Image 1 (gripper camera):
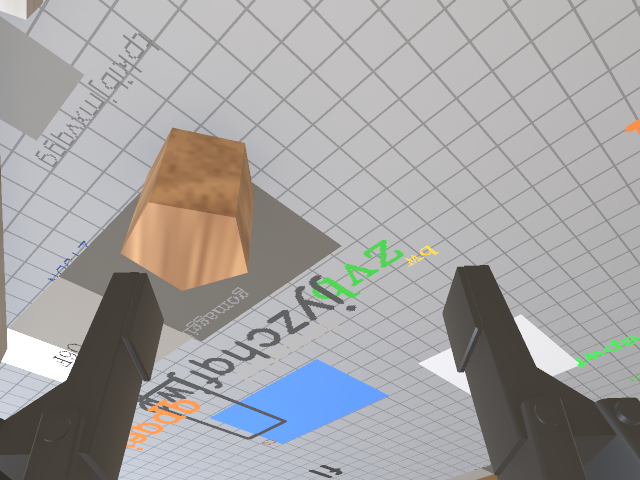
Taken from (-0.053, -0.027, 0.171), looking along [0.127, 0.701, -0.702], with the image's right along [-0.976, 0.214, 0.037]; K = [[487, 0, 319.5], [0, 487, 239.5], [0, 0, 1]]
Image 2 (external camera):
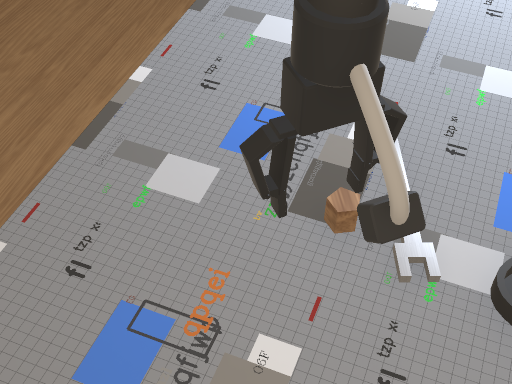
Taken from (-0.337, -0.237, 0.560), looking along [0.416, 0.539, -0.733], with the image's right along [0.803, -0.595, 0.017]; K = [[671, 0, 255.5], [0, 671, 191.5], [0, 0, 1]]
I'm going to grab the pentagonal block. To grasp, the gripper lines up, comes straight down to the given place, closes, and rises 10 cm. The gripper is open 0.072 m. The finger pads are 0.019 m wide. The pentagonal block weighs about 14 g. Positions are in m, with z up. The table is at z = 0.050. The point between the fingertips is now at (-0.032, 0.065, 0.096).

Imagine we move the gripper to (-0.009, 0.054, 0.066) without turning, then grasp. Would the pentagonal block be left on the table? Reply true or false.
false

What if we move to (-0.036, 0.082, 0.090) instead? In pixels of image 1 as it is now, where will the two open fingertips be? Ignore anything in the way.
(203, 314) and (462, 308)
